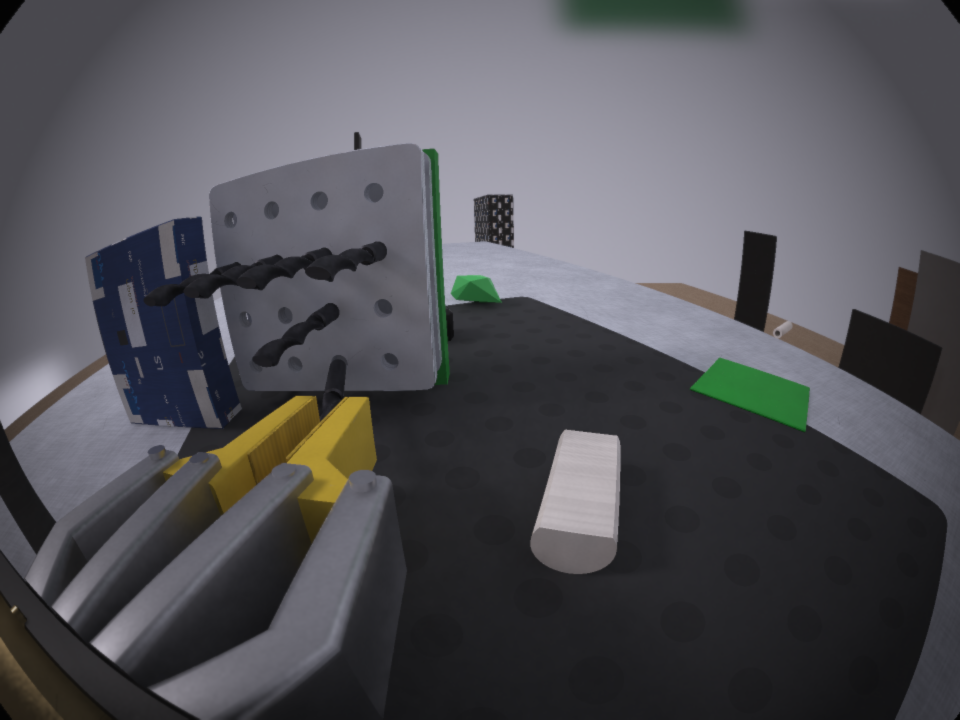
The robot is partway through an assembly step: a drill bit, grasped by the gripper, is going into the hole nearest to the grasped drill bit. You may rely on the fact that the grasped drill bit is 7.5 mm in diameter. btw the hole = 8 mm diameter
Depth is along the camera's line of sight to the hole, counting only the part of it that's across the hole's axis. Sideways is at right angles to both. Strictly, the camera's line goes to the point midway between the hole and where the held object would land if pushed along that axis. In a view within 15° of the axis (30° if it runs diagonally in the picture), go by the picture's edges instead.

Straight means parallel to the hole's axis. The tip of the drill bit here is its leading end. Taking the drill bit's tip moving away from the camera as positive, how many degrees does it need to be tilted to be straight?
-15.2°

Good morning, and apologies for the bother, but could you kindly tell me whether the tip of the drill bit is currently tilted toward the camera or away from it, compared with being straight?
Away

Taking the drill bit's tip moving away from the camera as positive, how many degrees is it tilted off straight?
15.2°
